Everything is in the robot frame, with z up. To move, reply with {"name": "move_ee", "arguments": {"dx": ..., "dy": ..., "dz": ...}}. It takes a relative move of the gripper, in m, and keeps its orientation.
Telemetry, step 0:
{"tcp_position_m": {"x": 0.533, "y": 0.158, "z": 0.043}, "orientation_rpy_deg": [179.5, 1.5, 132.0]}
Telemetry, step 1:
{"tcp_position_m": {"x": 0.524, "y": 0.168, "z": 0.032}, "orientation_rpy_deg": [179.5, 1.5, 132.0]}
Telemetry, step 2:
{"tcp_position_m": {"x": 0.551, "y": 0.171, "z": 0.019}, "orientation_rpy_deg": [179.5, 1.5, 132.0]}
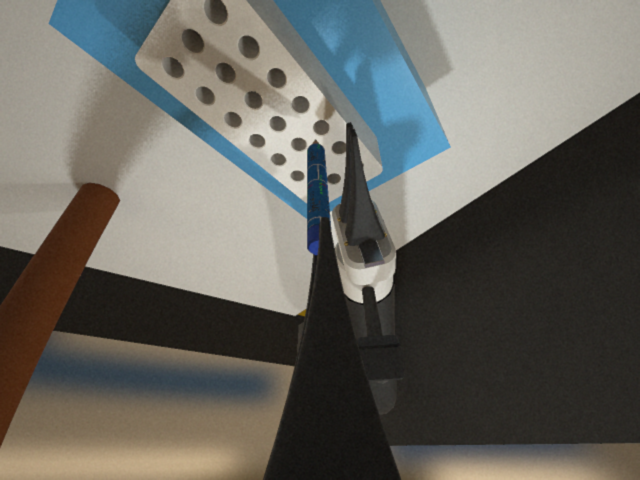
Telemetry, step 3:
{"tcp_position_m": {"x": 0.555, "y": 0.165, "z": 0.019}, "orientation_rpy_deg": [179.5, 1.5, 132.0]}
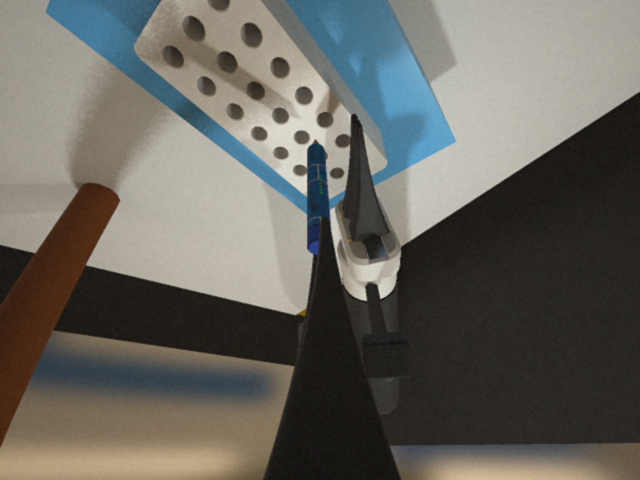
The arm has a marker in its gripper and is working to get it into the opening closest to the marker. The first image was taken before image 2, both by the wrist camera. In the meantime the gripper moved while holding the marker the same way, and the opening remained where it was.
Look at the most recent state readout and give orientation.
[179.5, 1.5, 132.0]
